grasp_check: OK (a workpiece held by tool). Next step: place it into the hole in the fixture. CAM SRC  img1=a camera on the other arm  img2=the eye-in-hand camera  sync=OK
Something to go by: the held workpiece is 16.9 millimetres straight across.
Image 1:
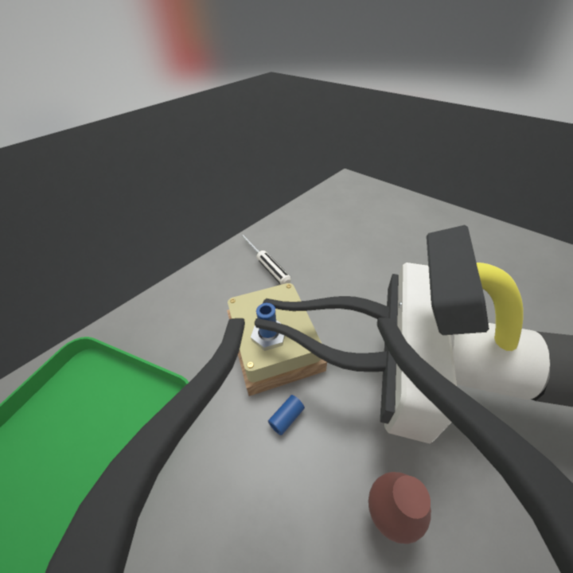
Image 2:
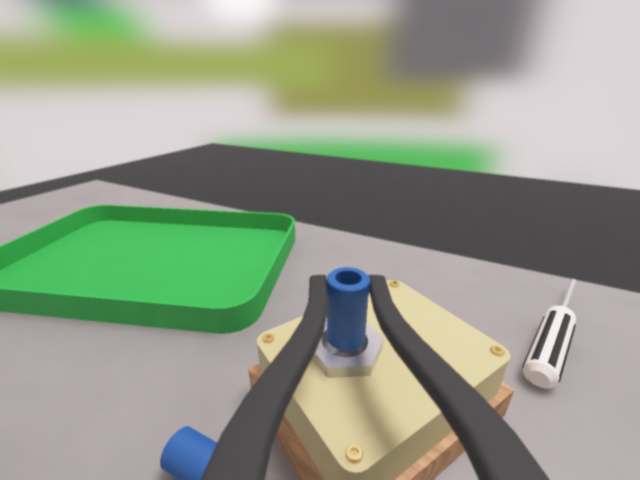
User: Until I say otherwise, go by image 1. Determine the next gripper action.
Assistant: It's lined up and straight, so slide it straight in.
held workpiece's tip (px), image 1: [268, 330]
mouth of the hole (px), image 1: [268, 331]
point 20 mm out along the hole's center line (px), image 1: [266, 318]
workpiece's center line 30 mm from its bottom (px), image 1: [265, 310]
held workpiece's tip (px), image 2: [345, 336]
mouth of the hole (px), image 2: [344, 339]
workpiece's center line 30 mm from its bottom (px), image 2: [348, 277]
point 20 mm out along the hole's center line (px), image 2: [346, 302]
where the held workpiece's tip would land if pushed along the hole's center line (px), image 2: [345, 339]
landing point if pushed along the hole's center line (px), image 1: [268, 331]

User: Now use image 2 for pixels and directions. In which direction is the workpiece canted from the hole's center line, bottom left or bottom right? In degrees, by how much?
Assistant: right, 0.1°
